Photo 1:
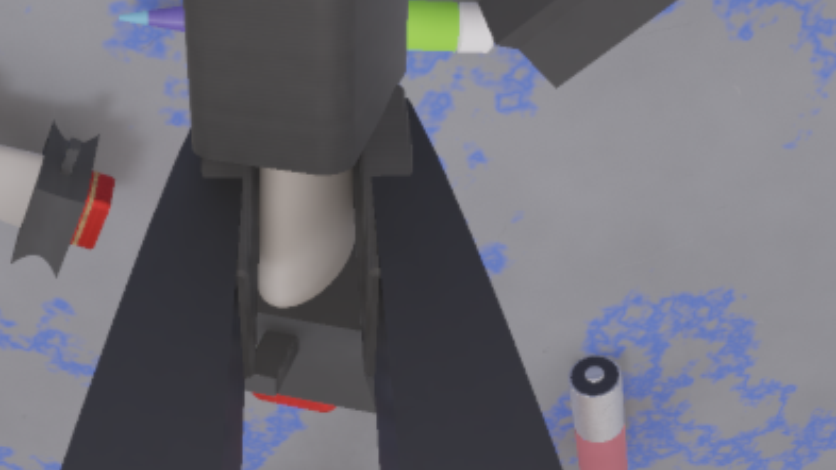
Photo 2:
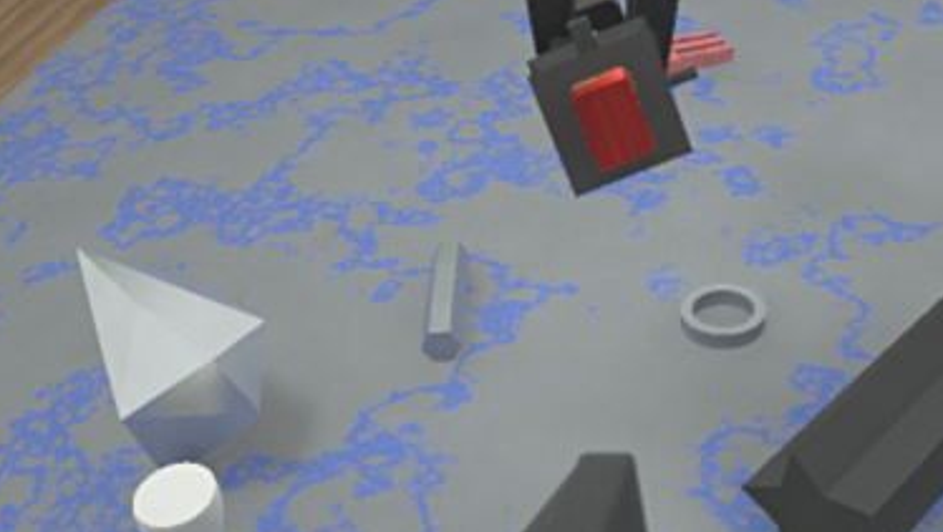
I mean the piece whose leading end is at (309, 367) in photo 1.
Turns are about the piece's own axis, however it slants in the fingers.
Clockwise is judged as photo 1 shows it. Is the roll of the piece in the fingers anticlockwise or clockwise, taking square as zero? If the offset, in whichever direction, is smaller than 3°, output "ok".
Clockwise
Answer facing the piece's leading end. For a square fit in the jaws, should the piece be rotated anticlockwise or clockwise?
Clockwise
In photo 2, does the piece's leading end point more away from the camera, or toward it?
Toward
